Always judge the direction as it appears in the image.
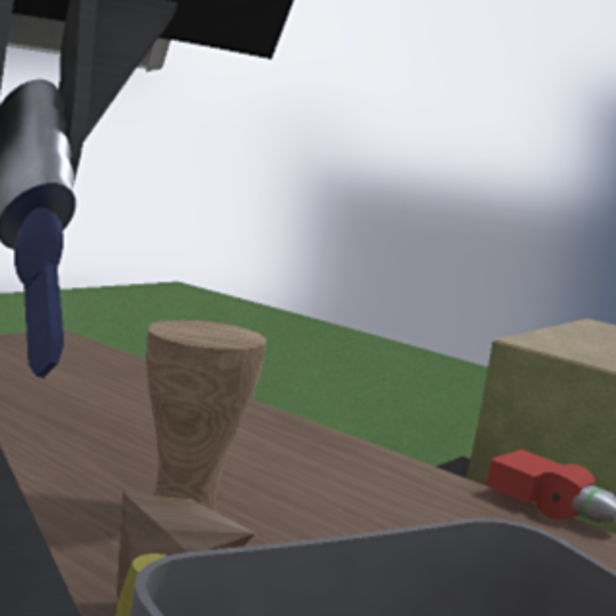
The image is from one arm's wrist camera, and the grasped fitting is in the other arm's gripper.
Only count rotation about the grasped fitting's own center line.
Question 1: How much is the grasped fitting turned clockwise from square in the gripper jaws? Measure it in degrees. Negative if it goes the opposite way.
19

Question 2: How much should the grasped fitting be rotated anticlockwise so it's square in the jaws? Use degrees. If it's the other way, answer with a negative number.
19
